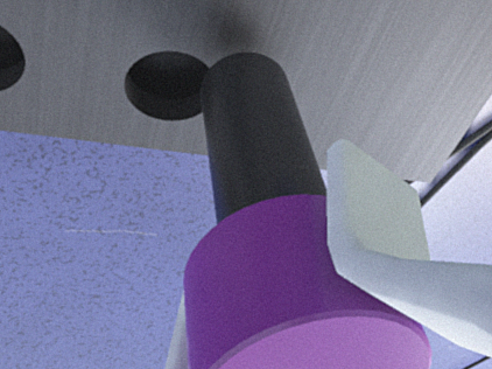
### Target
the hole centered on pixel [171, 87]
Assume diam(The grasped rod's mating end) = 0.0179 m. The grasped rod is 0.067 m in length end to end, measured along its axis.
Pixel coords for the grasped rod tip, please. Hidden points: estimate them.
[245, 91]

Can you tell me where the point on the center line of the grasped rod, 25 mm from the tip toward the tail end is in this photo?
[263, 167]

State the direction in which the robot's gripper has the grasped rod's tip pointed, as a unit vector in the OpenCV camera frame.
[-0.25, -0.60, 0.76]

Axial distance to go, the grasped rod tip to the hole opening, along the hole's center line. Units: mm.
5.8 mm

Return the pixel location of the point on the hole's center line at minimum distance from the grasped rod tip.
[171, 106]

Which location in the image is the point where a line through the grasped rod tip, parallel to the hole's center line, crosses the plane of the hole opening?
[243, 73]

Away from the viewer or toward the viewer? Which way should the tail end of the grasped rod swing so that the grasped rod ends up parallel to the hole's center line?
away

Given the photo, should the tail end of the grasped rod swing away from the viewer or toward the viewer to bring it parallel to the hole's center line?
away

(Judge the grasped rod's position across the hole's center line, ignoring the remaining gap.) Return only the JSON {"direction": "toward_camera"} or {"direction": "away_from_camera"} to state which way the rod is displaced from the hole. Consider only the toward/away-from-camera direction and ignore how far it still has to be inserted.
{"direction": "toward_camera"}

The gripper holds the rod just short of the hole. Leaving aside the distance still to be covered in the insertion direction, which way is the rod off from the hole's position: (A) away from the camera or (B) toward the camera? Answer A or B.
B

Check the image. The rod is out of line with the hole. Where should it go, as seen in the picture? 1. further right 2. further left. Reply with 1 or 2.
2

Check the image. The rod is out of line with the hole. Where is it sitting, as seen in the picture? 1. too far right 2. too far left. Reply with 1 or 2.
1

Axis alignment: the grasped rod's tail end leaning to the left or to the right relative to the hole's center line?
right
